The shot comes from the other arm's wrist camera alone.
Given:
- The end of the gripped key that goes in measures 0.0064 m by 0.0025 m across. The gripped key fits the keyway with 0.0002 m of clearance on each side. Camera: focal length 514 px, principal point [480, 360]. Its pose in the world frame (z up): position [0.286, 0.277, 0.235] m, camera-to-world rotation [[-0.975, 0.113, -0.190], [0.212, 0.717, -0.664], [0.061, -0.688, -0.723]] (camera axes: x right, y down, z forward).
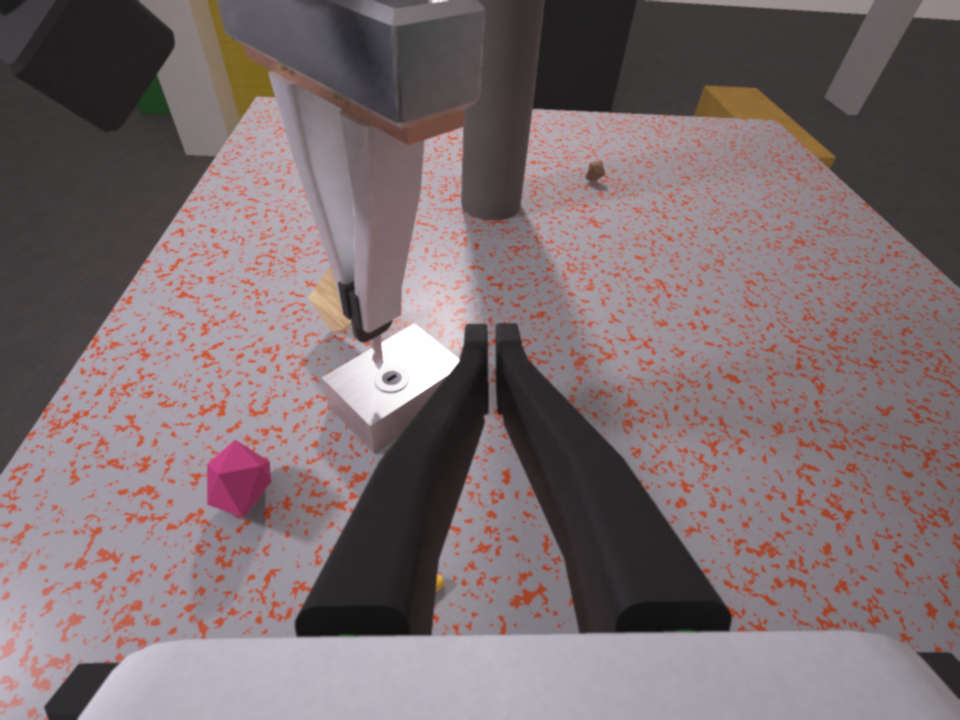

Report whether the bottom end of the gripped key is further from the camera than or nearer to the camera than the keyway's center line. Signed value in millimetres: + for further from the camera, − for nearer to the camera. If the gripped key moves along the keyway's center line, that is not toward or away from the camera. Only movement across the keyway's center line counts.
-5.3

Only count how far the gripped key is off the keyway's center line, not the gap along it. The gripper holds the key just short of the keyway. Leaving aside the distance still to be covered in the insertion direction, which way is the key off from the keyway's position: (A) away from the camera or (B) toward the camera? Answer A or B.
B

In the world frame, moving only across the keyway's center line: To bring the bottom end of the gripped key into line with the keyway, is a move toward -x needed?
yes

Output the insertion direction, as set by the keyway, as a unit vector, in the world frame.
[0.00, 0.00, -1.00]

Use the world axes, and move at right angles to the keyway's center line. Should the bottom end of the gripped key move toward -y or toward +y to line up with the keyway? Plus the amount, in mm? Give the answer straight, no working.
5.3 mm -y

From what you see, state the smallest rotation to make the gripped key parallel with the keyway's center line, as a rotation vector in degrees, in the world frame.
[0, 0, 0]

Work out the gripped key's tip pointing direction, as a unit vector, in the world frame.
[0.00, 0.00, -1.00]

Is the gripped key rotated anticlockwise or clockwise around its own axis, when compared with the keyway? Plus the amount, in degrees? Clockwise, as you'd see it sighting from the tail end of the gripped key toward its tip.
Hard to tell from this view: somewhere between 5° clockwise and 25° anticlockwise. A closer look or another angle would help.

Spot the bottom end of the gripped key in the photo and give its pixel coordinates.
[378, 368]

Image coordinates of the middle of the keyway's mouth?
[391, 377]

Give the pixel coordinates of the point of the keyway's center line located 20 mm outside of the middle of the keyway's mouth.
[389, 354]

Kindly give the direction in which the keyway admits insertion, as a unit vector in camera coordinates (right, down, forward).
[-0.06, 0.69, 0.72]

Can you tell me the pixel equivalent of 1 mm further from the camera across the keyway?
1.2

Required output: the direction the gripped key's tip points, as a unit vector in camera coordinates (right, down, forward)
[-0.06, 0.69, 0.72]

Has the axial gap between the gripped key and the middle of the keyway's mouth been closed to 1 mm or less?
no

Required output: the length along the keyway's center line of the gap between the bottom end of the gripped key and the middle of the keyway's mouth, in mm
15.4

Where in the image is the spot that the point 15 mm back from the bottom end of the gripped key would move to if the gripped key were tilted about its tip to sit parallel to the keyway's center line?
[376, 349]

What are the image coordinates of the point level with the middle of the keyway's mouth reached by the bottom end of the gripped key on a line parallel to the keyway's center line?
[380, 385]
